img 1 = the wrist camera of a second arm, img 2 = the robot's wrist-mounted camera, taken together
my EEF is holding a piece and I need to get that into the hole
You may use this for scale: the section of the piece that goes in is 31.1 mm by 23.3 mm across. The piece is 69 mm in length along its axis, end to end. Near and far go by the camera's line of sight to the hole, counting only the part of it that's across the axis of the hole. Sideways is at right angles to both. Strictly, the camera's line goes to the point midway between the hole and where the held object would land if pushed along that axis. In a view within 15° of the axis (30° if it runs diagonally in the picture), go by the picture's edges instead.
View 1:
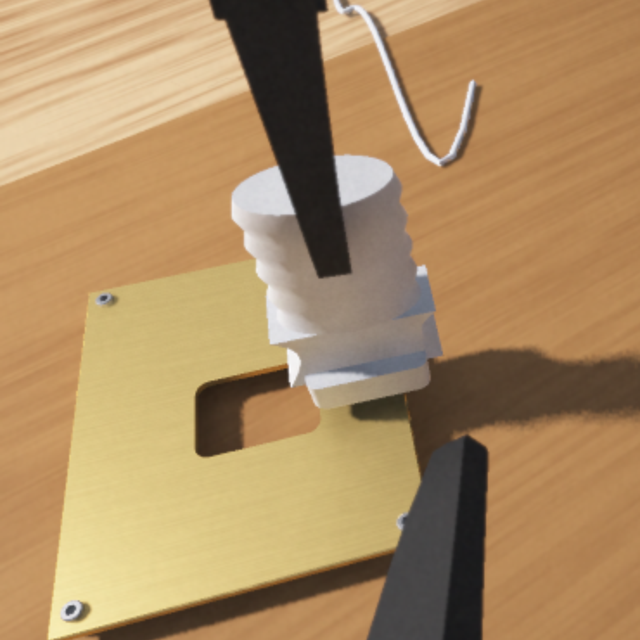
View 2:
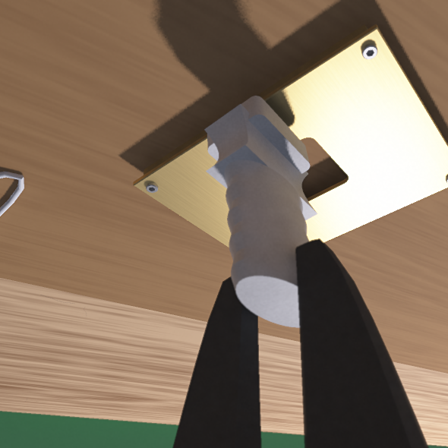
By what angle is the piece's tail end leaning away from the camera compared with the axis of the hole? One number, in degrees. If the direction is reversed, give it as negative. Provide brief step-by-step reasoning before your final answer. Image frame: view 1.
If it were straight, the piece would be seen about 39° from end-on
It's seen about 34° from end-on
Its tail end leans 39 - 34 = 5° towards the camera, so its leading end points away from the camera
Final answer: -5
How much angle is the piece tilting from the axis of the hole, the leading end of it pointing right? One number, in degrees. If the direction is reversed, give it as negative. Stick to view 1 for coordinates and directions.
-1
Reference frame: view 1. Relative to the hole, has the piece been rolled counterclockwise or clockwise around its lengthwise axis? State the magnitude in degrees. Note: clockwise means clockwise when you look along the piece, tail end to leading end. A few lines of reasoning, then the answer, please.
Across its leading end, its midline runs from (315, 376) to (422, 354)
Matched to the hole, that would run from (315, 377) to (422, 353)
So it's rolled about 0°
Final answer: 0°
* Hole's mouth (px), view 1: (257, 406)
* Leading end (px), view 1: (369, 365)
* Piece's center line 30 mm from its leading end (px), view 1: (349, 299)
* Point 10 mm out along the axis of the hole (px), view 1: (245, 385)
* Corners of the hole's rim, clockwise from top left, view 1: (195, 384), (313, 357), (321, 429), (194, 460)
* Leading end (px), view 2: (257, 137)
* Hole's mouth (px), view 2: (305, 172)
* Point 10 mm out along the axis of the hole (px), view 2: (308, 191)
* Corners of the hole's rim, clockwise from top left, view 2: (256, 165), (310, 134), (352, 179), (301, 205)
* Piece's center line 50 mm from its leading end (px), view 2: (273, 247)
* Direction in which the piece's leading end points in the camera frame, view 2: [-0.09, -0.75, 0.65]
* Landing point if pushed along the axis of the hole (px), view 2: (256, 126)
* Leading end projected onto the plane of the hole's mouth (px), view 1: (373, 377)
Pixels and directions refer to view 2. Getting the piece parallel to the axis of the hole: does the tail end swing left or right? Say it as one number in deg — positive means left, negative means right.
3
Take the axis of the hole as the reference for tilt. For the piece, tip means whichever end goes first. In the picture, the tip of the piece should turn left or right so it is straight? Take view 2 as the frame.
right
